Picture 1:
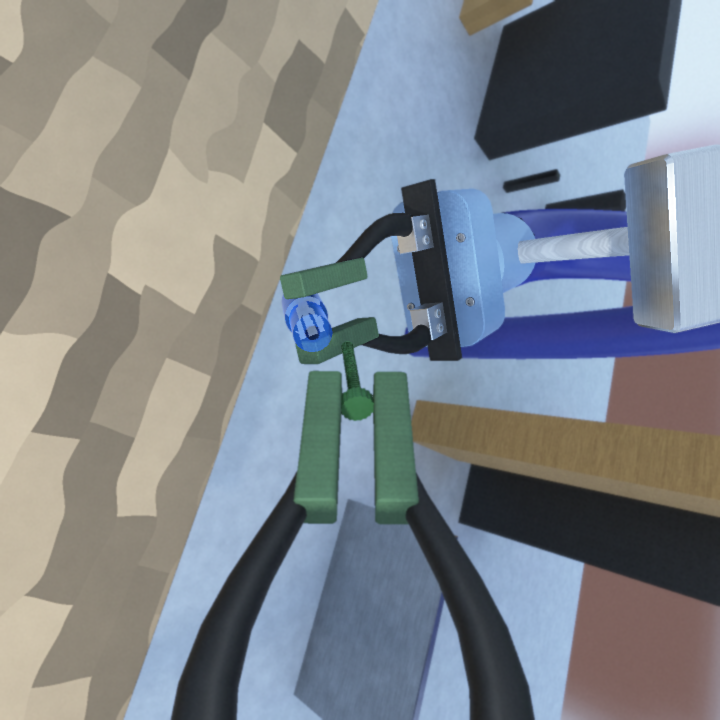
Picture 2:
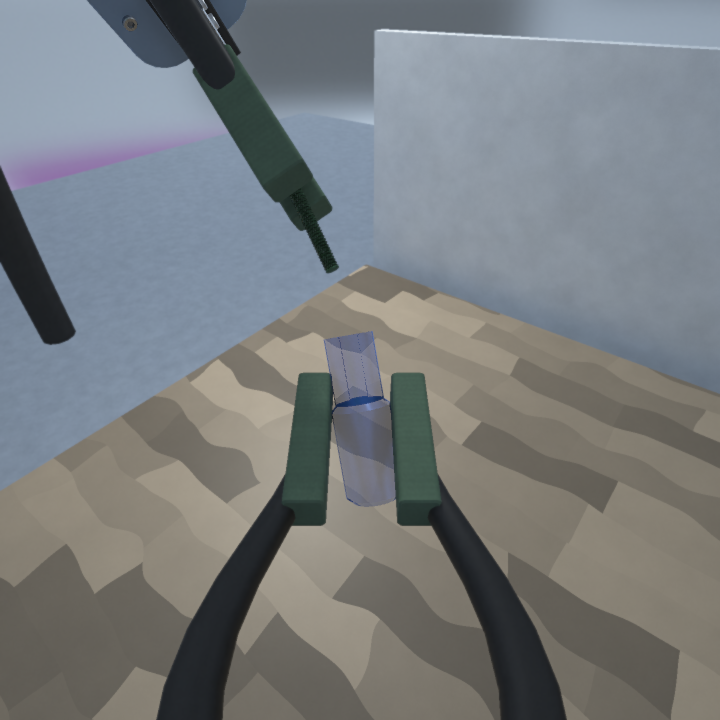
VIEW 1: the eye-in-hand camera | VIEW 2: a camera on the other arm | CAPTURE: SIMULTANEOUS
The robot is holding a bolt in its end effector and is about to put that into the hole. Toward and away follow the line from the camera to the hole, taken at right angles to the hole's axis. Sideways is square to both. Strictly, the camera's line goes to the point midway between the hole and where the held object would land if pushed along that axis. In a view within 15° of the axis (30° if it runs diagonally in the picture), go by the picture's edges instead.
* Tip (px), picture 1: (347, 345)
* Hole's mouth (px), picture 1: (312, 333)
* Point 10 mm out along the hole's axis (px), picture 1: (316, 342)
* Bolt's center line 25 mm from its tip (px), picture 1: (355, 397)
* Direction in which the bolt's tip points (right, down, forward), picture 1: [-0.12, -0.61, 0.79]
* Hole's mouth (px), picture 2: (348, 335)
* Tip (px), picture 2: (332, 270)
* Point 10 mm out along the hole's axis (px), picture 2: (342, 300)
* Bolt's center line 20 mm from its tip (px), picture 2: (300, 203)
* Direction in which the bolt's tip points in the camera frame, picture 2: [0.43, 0.90, -0.09]
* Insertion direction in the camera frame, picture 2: [0.17, 0.98, 0.04]
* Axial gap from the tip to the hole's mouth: 17.5 mm
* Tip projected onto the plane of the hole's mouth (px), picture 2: (344, 335)
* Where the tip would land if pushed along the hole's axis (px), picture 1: (338, 329)

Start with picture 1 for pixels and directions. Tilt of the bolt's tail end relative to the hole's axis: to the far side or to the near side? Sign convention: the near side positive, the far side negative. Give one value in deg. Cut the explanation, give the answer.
-14

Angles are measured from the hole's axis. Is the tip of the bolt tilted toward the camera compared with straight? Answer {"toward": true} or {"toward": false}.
{"toward": true}

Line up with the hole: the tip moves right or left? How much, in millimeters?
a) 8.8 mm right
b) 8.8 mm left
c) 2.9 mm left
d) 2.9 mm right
b

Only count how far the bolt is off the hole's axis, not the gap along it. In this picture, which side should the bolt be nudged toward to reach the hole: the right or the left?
It should be nudged toward the left.

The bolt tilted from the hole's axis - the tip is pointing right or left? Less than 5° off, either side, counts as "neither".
Right

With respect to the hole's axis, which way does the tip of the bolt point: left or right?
Right

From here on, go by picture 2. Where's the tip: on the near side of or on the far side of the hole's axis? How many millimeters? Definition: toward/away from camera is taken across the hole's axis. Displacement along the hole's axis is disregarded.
Near side, 9.2 mm

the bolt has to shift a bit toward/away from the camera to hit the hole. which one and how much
away, 9.2 mm

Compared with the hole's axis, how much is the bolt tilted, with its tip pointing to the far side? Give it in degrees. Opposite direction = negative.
-8

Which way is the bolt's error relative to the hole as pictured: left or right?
Left

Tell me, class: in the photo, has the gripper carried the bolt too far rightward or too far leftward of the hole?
It has carried it too far leftward.
